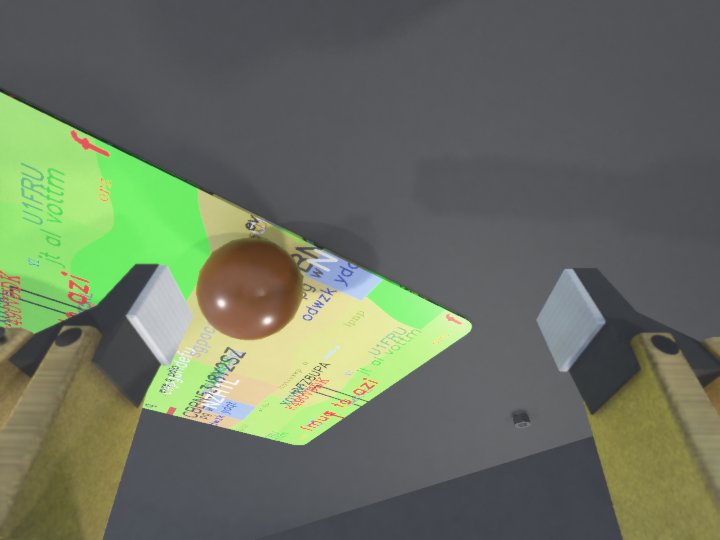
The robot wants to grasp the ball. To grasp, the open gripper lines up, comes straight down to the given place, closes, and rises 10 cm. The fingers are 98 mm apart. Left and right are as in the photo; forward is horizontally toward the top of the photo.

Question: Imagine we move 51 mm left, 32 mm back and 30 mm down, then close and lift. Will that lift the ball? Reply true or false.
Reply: false

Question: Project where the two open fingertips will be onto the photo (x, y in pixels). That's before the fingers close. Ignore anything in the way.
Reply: (113, 290) and (359, 293)

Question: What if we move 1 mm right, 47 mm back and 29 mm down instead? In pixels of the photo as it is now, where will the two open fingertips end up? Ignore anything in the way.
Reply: (250, 317) and (483, 320)

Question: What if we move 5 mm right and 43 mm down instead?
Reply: (243, 203) and (517, 205)
